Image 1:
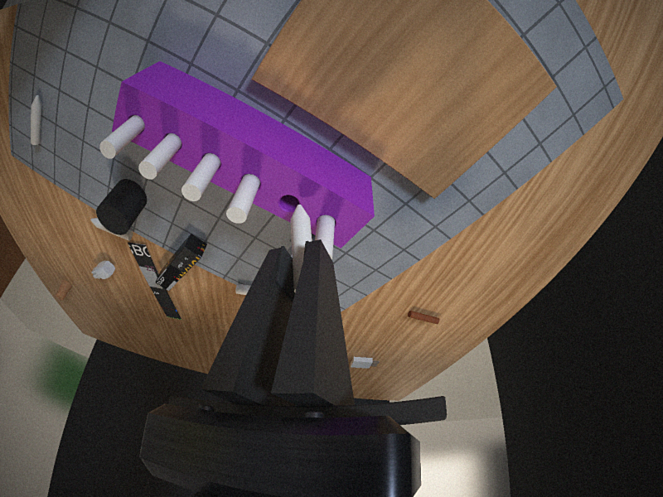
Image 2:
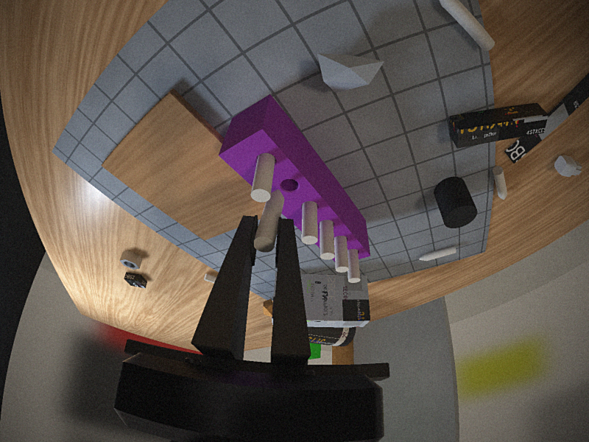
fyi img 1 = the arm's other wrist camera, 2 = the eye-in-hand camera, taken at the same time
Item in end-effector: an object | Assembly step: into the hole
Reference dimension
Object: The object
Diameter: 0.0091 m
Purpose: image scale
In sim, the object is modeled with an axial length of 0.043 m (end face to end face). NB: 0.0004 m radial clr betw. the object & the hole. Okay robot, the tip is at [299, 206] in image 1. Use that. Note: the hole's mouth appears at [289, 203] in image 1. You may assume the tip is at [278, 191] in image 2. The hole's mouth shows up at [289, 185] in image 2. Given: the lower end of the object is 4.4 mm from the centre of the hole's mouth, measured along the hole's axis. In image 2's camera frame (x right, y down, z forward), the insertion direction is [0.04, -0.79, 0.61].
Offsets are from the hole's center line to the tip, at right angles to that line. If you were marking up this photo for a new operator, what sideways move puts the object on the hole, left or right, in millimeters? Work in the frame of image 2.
Right, 6.2 mm
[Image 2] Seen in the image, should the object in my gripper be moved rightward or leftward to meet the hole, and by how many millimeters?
Rightward, 6.2 mm
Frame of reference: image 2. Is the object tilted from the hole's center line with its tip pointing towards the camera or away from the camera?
away
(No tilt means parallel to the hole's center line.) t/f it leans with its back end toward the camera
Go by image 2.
true
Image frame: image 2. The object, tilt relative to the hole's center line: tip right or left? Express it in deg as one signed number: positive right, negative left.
+4.7
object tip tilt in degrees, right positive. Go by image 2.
4.7
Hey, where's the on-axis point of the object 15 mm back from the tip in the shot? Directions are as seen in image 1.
[301, 232]
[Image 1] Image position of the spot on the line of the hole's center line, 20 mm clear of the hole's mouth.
[282, 231]
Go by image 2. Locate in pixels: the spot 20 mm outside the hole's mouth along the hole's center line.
[287, 214]
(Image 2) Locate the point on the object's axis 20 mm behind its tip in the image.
[272, 212]
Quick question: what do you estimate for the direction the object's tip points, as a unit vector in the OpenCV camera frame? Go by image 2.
[0.11, -0.59, 0.80]
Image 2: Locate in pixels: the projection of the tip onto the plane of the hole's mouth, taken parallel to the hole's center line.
[278, 185]
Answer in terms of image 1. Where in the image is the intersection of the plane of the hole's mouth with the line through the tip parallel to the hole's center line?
[300, 200]
